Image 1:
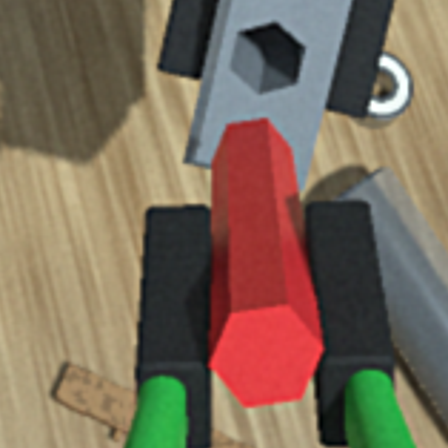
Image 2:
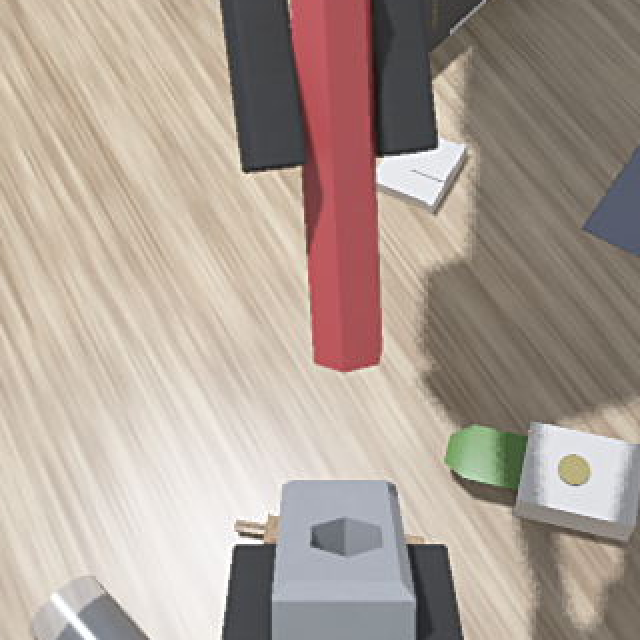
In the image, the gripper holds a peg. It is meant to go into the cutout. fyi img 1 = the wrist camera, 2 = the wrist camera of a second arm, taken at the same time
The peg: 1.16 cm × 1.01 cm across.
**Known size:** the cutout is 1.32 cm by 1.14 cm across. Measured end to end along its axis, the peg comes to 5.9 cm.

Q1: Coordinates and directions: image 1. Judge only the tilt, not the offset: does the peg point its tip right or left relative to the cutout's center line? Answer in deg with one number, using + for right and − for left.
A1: -4
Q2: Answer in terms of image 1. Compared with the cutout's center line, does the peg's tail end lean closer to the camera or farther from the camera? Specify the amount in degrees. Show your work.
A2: If it were straight, the peg would be seen about 27° from end-on
It's seen about 19° from end-on
Its tail end leans 27 - 19 = 8° closer to the camera, so its tip points farther from the camera
Final answer: 8° closer
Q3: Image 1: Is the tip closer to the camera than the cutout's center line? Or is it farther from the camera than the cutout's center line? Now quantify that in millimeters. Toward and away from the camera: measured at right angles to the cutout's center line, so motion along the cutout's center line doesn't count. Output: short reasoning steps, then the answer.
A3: Image 1: tip at (251, 154), cutout at (267, 58)
Image 2: tip at (348, 355), cutout at (346, 536)
Let g be the gap along the axis, d the offset away from image 1's camera, and s the offset to the right in image 1
s ≈ -0.2 mm
In image 1 it looks 13.6 mm out along the axis: 0.39 g + 0.92 d = 13.6
In image 2 it looks 27.0 mm out along the axis: 0.88 g + 0.47 d - 0.06 s = 27.0
Solving: g = 29.4 mm, d = 2.3 mm
Final answer: 2.3 mm farther
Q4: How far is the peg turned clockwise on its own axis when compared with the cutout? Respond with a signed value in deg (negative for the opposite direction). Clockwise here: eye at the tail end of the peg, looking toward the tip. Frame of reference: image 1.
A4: 9
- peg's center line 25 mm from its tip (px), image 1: (256, 223)
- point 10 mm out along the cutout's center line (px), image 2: (347, 478)
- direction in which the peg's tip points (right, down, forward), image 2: [0.05, 0.93, 0.37]
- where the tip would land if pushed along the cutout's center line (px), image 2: (346, 529)
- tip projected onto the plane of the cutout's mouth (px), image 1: (264, 70)
